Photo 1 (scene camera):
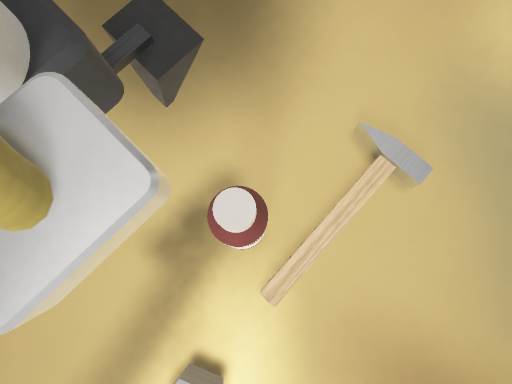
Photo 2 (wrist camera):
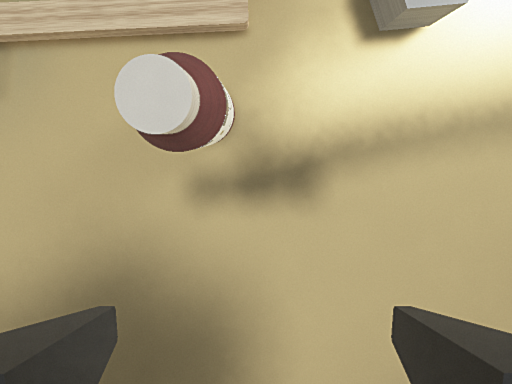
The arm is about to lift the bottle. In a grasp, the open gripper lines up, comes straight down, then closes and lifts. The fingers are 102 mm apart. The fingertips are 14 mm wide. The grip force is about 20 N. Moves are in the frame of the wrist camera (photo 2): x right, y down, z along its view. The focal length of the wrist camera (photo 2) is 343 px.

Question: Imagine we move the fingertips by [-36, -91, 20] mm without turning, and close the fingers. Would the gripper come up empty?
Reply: No.

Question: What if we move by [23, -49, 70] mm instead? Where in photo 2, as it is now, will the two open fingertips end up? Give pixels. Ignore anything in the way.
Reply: [206, 191] and [383, 191]

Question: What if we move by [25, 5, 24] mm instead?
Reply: [196, 314] and [428, 314]

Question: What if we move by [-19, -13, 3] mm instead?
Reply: [68, 285] and [338, 285]

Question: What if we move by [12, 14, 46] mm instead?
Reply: [177, 315] and [379, 315]
